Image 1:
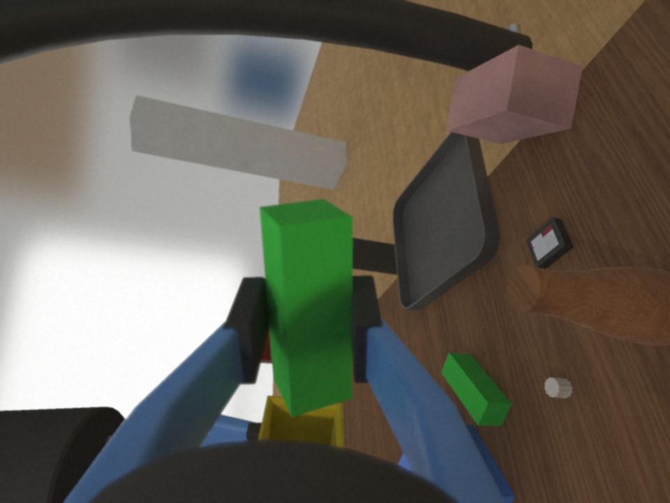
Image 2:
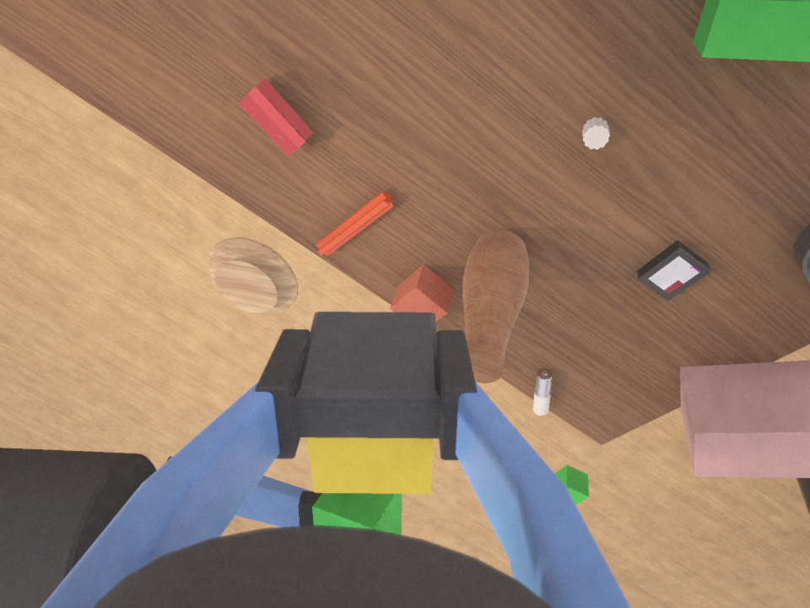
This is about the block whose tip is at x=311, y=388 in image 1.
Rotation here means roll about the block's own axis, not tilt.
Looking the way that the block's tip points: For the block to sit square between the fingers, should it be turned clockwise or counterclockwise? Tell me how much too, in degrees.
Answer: 23° clockwise
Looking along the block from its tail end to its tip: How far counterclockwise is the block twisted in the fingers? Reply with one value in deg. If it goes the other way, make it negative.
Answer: 23
